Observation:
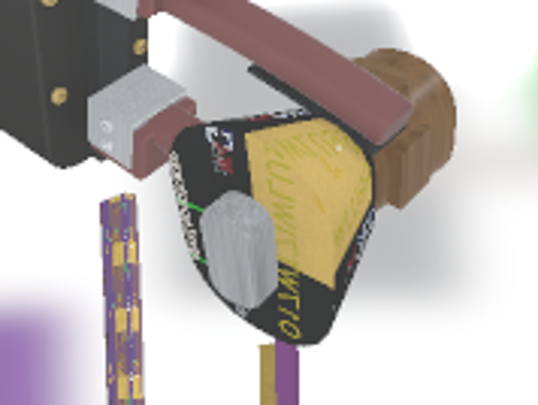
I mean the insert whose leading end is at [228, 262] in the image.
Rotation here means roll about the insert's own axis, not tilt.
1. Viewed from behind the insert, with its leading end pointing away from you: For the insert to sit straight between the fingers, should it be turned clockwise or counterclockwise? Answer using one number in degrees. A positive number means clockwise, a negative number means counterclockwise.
-19
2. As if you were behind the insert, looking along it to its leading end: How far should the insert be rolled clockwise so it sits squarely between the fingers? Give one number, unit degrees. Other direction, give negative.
-19
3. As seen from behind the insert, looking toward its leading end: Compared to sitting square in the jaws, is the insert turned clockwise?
yes
